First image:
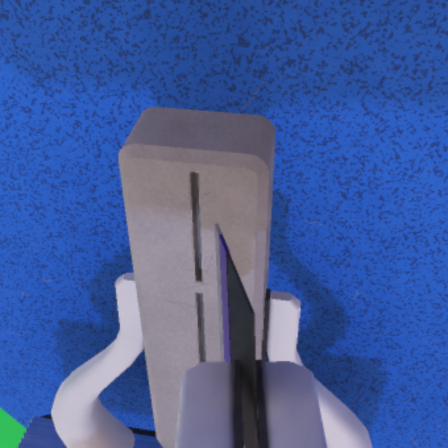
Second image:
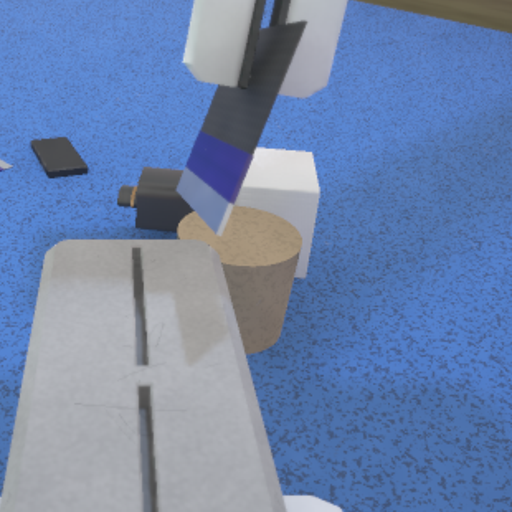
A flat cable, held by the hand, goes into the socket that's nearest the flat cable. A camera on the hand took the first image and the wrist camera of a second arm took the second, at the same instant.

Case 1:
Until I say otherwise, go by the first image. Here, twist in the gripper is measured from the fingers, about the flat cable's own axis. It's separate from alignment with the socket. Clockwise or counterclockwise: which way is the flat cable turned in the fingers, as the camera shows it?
counterclockwise
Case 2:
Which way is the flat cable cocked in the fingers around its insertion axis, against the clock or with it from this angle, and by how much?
Against the clock, 1.7°
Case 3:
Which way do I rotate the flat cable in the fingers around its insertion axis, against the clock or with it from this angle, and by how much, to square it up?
With the clock, 1.7°
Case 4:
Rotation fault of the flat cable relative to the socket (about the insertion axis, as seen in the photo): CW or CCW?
CCW
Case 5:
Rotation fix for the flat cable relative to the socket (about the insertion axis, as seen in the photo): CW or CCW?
CW
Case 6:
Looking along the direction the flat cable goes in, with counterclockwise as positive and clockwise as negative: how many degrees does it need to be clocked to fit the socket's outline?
-1.6°
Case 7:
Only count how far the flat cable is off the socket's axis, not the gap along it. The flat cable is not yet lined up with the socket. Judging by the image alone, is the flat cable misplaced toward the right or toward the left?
Toward the right
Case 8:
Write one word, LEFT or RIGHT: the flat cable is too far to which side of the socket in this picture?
RIGHT
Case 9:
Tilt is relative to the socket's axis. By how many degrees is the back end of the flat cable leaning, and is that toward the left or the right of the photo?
16.7°, toward the right.
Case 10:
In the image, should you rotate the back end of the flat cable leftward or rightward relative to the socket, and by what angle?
Leftward, 16.7°
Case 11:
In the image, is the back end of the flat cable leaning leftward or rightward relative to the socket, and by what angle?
Rightward, 16.7°
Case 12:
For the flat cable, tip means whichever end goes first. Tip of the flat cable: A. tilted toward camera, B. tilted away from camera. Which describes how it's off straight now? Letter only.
B
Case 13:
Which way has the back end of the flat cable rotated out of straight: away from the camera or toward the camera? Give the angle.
Toward the camera, 20.7°
